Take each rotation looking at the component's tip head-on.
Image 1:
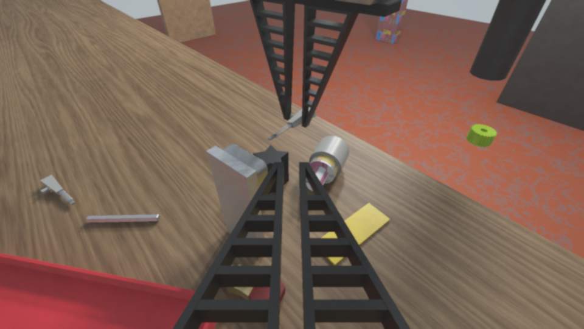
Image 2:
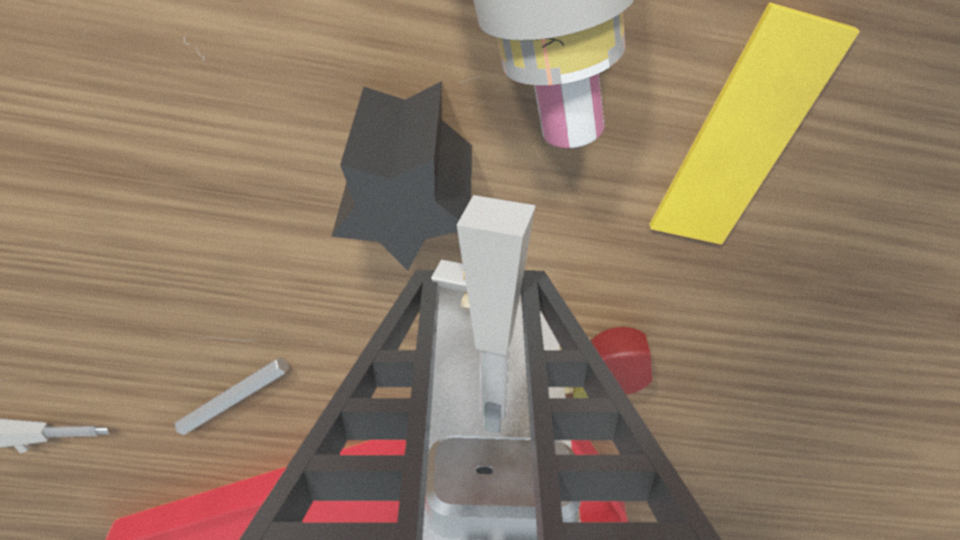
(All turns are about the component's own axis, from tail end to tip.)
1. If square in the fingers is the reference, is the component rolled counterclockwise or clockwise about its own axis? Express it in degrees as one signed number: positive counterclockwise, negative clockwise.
17
